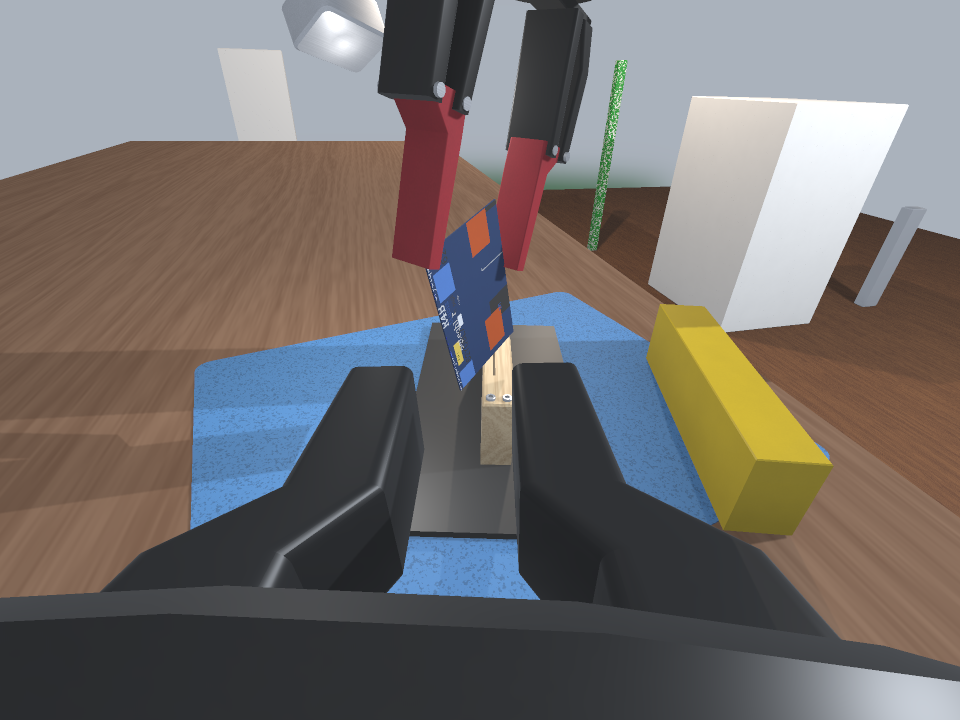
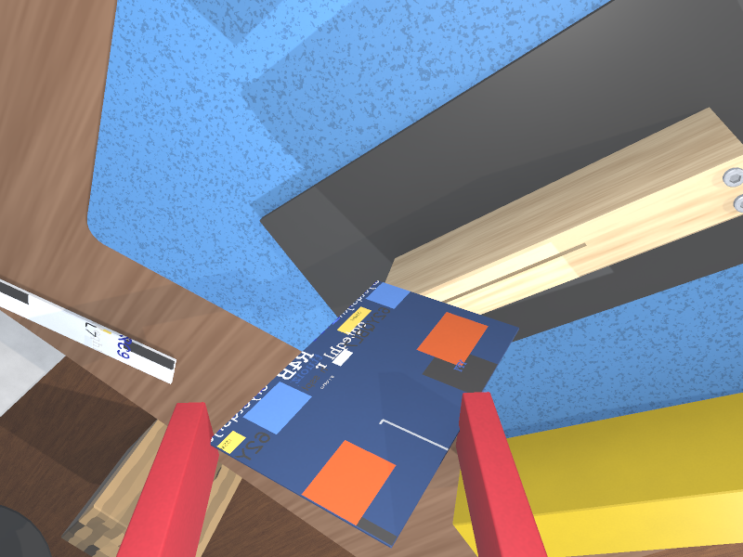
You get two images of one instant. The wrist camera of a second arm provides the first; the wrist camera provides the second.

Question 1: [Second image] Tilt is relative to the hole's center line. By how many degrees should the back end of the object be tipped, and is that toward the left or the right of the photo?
17°, toward the right.
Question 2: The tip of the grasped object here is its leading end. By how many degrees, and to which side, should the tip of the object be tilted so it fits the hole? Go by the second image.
17° to the left
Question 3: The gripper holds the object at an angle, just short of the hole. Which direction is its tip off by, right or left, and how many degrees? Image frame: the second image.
Right, 17 degrees
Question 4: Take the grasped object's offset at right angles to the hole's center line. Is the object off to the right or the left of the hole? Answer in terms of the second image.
It's off to the left.
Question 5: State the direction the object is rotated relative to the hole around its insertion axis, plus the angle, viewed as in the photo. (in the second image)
clockwise, 36°
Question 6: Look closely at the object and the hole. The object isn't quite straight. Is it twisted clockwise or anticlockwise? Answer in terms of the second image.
clockwise
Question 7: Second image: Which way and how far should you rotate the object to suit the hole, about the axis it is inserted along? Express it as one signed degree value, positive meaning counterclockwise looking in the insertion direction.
+36°
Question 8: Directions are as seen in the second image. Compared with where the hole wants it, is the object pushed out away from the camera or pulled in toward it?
Pushed out
